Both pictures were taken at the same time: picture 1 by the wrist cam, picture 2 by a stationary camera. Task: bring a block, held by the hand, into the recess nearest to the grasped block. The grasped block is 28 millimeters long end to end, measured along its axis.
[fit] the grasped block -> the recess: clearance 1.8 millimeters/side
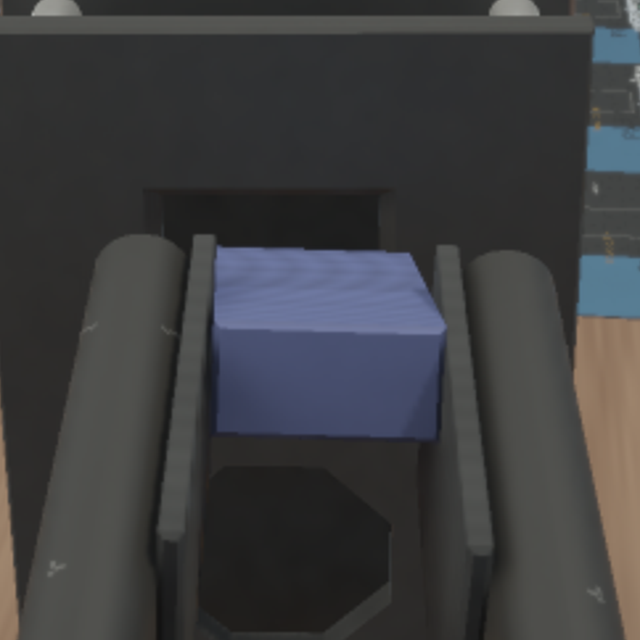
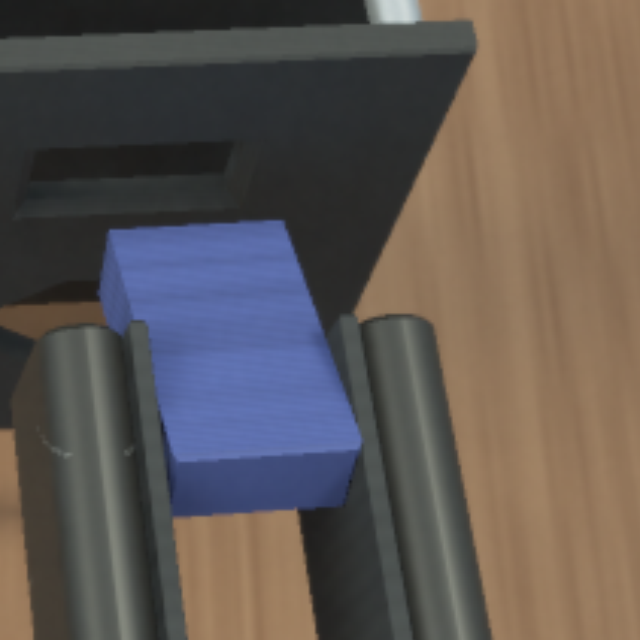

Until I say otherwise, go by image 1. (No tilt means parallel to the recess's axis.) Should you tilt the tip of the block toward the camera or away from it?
toward
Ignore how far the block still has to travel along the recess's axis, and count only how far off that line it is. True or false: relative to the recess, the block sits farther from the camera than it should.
False
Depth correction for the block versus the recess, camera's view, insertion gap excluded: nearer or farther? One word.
farther
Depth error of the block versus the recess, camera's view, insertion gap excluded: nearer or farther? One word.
nearer
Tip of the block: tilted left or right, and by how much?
Left by 2°
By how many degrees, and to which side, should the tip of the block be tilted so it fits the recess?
2° to the right
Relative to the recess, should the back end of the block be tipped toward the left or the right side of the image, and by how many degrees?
Toward the left side, 2 degrees
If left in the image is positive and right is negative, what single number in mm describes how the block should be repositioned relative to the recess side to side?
+3.9 mm
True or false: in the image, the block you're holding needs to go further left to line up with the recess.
True
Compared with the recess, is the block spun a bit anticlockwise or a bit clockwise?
clockwise
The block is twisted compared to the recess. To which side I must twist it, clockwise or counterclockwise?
Counterclockwise
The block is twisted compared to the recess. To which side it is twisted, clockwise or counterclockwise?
Clockwise
